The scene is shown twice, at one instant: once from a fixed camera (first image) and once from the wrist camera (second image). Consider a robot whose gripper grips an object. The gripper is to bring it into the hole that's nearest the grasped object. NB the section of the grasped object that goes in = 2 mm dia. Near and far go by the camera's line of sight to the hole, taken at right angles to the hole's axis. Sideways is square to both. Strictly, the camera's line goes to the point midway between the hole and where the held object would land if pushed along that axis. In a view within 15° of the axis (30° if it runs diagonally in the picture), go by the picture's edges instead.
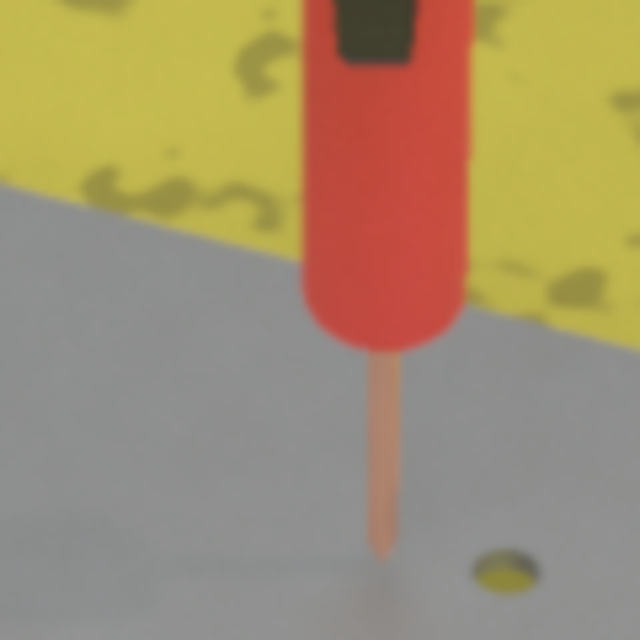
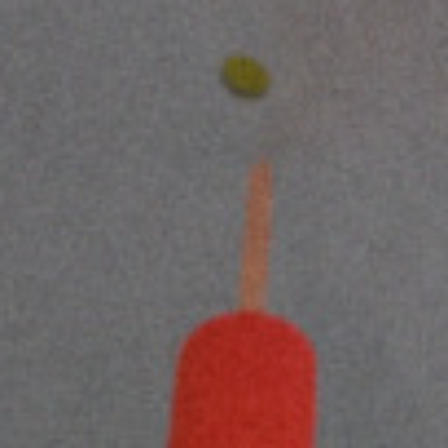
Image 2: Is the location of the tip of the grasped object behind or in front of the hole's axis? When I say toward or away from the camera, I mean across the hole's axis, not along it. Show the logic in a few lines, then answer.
Image 2: leading end at (262, 159), hole at (244, 78)
Image 1: leading end at (382, 562), hole at (506, 571)
Let g be the gap along the axis, d the offset away from image 2's camera, and s the offset to the right in image 2
s ≈ 4.7 mm
In image 2 it looks 5.2 mm out along the axis: 0.59 g + 0.81 d - 0.02 s = 5.2
In image 1 it looks -7.9 mm across the axis (right is positive): -0.8 d - 0.6 s = -7.9
Solving: g = 0.3 mm, d = 6.4 mm
Final answer: Behind
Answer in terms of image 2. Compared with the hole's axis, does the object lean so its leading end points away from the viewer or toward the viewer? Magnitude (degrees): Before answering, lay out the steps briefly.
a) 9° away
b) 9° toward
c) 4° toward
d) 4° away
Leading end at (262, 159)
30 mm back along its center line: (247, 363)
If it were straight, that would be at (138, 370)
The difference has a component of 47.0 px toward the viewer
At about 10.03 px/mm, that's 47.0 / 10.03 = 4.7 mm
Its rear end leans asin(4.7 / 30) = 9° that way, so its leading end points away from the viewer
Final answer: a
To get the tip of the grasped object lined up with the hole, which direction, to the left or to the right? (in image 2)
Left
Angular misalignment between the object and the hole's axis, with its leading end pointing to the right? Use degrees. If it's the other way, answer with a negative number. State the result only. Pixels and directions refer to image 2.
-13
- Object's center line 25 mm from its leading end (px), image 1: (384, 335)
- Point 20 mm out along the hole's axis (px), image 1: (516, 328)
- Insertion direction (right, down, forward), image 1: [0.01, 0.84, 0.54]
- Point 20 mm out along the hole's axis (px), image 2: (162, 207)
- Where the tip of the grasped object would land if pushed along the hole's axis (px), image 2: (263, 157)
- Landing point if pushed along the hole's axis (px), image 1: (382, 564)
